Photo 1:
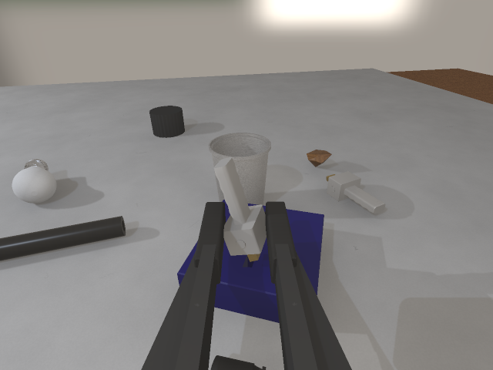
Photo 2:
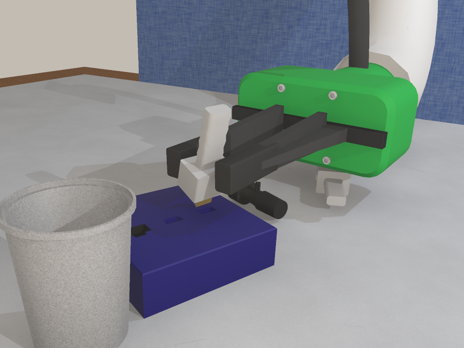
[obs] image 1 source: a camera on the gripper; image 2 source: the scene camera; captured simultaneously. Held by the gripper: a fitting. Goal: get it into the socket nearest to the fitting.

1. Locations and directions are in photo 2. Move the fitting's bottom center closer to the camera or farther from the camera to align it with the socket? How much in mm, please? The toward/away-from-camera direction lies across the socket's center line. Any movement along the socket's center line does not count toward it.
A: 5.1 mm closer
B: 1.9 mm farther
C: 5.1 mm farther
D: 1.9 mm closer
D

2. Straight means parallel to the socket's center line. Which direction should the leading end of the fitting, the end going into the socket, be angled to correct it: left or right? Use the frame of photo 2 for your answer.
right

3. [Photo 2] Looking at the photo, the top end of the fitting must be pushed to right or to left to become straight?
left

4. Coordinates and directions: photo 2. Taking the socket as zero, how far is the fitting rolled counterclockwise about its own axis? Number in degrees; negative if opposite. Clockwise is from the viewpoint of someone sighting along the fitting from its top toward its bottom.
0.8

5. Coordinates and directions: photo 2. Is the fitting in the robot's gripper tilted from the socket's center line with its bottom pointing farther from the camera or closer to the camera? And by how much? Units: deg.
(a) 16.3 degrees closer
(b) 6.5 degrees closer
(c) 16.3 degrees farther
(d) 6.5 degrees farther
c

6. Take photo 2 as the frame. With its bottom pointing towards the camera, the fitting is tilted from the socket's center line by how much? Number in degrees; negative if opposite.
-16.3
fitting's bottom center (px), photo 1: (255, 255)
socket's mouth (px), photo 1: (249, 261)
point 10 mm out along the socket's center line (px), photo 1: (249, 246)
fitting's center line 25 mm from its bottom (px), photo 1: (241, 213)
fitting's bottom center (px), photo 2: (201, 202)
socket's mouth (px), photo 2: (206, 210)
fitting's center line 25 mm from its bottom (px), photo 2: (208, 160)
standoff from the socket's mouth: 3.3 mm
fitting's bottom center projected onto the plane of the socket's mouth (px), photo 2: (201, 208)
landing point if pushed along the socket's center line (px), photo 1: (255, 260)
